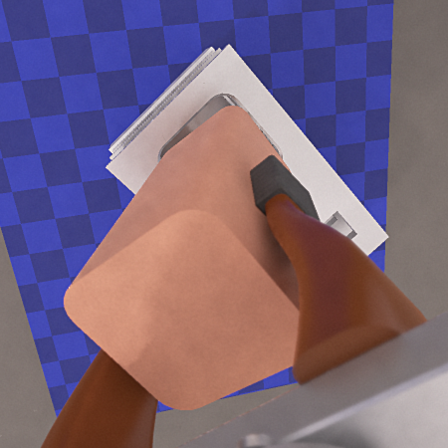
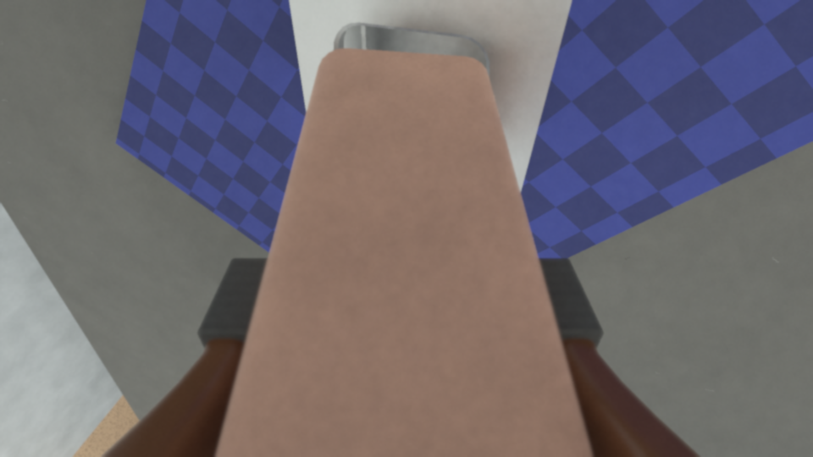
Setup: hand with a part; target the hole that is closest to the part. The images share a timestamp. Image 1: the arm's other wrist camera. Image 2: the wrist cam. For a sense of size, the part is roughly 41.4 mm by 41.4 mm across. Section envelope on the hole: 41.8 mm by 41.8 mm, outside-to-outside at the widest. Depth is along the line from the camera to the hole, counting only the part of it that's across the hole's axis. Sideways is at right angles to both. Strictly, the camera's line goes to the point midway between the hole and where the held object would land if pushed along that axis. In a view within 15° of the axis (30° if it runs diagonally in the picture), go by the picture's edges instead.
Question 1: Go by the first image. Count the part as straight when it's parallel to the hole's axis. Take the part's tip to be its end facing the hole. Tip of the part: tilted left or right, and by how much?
Right by 16°
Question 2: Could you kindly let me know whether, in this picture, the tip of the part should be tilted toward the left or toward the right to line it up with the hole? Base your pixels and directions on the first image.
The tip should be tilted toward the left.
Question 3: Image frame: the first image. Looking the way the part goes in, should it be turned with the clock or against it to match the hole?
Against it
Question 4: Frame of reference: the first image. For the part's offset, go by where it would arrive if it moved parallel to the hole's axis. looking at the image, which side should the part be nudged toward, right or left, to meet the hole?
right
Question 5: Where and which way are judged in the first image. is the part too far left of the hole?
yes
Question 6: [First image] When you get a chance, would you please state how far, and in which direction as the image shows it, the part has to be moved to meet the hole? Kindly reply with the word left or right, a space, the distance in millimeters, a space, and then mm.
right 1 mm
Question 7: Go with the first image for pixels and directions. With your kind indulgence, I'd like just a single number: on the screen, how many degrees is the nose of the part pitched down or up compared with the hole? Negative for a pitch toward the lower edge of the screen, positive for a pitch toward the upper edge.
+8°
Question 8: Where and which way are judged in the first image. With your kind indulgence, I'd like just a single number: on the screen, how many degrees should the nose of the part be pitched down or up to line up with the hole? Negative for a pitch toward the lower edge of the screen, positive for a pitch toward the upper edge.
-8°
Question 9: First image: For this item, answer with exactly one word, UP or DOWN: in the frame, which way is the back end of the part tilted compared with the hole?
DOWN
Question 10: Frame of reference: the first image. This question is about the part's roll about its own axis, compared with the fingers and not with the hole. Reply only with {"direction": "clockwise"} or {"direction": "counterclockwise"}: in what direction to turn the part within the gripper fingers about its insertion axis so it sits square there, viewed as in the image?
{"direction": "counterclockwise"}
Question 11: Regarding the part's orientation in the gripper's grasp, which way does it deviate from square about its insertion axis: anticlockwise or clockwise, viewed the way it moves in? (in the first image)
Clockwise
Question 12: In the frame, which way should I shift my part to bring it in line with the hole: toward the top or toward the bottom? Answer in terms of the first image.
top
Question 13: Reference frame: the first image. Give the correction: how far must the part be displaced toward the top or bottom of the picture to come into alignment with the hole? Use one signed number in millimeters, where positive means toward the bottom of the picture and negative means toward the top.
-2 mm
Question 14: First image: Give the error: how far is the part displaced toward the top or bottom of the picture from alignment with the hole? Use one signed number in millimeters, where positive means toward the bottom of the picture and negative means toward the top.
+2 mm
